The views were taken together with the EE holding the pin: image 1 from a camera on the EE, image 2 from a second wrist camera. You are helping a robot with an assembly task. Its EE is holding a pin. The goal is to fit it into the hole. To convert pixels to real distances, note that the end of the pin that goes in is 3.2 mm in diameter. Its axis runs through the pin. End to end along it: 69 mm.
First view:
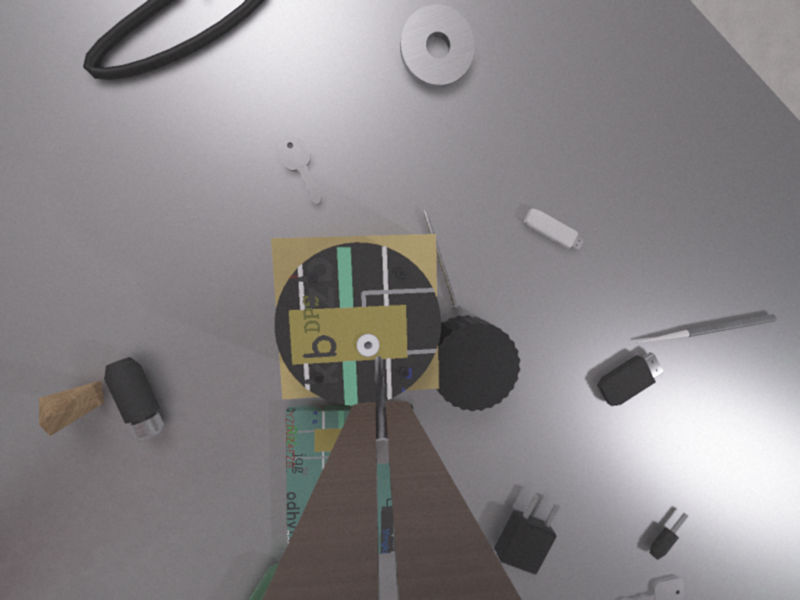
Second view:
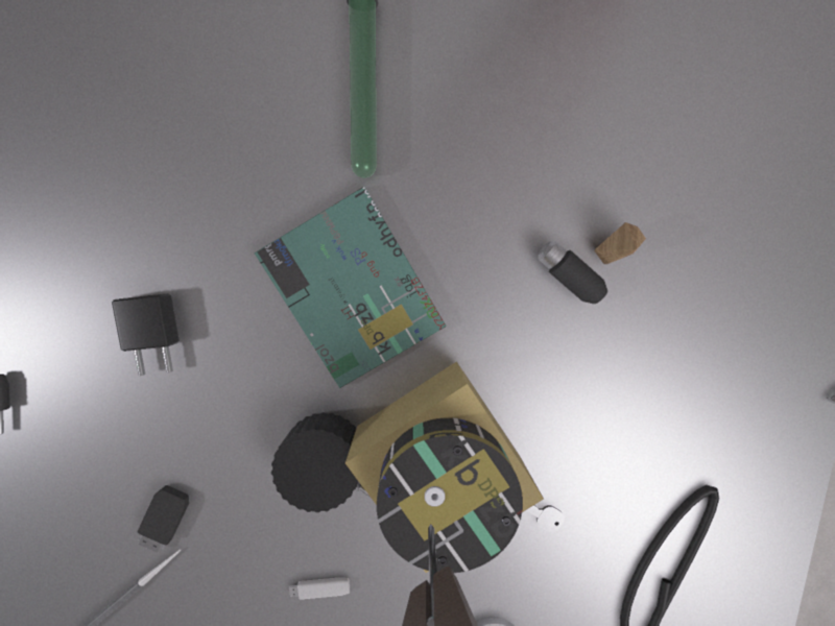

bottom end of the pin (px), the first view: (378, 355)
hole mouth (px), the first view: (368, 345)
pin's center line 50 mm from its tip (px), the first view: (381, 415)
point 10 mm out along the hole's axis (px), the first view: (368, 350)
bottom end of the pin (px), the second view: (430, 524)
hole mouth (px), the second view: (434, 497)
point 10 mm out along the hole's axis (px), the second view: (435, 507)
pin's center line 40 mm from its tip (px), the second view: (433, 574)
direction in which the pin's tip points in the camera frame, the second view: [0.00, 0.00, 1.00]
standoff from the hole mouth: 20.3 mm
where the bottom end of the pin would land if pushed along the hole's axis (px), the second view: (429, 501)
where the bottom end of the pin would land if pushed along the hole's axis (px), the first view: (375, 344)
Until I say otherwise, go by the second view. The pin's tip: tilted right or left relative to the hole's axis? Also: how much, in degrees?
right, 0.5°
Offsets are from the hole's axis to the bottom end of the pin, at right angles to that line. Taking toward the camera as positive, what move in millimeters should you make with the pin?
1.9 mm
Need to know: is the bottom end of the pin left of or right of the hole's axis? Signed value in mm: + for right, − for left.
-3.1
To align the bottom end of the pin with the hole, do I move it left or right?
right
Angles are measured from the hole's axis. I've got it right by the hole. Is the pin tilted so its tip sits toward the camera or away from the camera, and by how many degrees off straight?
Tip away from the camera, 7.1°
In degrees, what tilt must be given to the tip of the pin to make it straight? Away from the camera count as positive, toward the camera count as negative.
-7.1°
